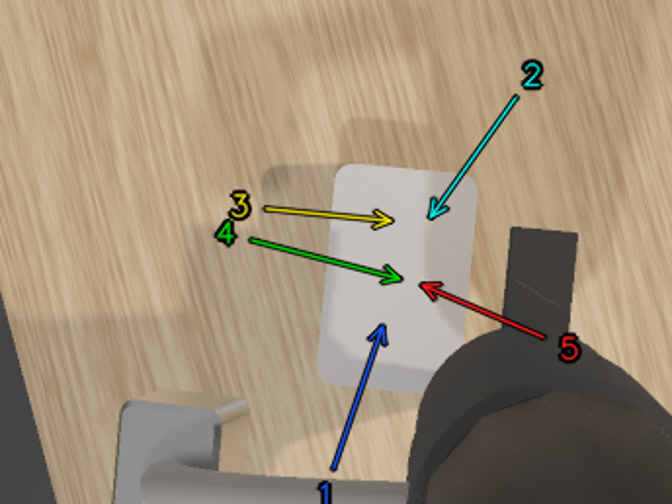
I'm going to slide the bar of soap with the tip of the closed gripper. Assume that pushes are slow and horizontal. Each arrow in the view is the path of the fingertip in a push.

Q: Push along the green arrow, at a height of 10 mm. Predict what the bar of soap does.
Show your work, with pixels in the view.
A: The push goes from (251, 240) to (399, 278).
In the view, it goes mostly right.
The center of mass is at (397, 276).
The push's line passes through the center of mass.
Pushing right, through the center of mass, slides it with almost no turn.
Answer: It slides along with almost no turn.
